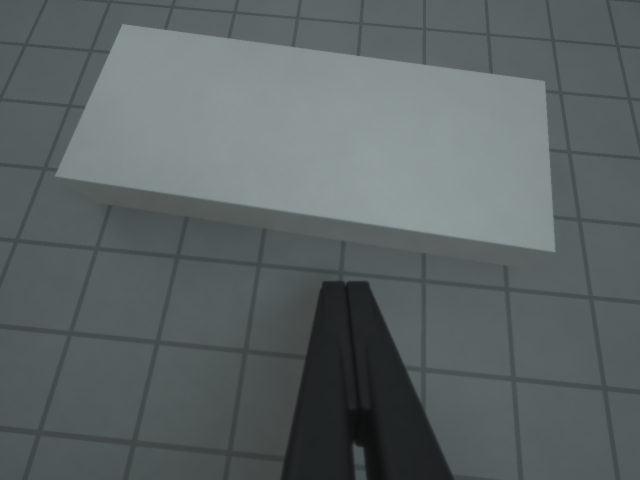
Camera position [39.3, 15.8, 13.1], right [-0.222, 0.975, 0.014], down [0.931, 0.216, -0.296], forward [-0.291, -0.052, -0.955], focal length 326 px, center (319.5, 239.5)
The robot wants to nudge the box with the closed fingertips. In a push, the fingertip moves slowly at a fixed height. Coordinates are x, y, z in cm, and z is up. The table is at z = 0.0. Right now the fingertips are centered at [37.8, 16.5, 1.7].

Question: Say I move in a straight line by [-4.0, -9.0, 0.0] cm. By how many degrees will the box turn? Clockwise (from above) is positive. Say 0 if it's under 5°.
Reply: 13
